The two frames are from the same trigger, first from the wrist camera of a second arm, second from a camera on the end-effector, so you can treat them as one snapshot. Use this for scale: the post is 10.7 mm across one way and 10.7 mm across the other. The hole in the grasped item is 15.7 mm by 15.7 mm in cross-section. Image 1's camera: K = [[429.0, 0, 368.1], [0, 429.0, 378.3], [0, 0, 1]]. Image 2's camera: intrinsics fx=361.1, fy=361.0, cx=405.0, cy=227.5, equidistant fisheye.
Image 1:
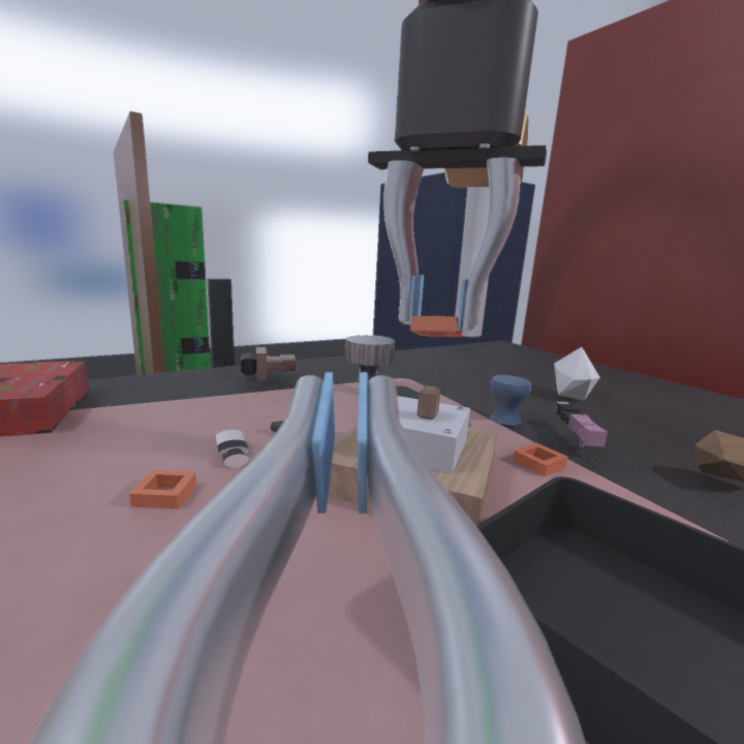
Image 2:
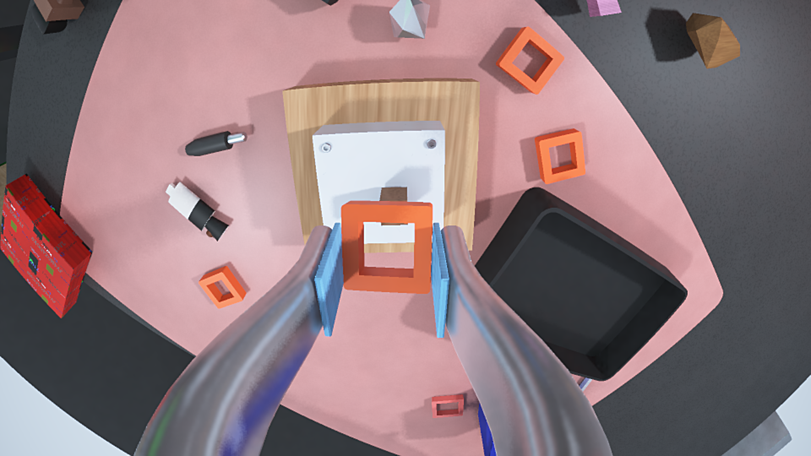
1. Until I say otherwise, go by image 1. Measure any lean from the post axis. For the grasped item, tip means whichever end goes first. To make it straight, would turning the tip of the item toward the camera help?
No
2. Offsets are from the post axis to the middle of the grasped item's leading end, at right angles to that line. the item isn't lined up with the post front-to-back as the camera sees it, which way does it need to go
forward, toward the camera
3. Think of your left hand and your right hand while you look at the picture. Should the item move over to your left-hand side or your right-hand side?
It should move over to the left-hand side.
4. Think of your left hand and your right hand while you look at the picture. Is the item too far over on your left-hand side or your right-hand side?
It's too far over on the right-hand side.
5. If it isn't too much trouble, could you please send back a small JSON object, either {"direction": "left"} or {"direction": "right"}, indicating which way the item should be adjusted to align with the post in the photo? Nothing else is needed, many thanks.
{"direction": "left"}
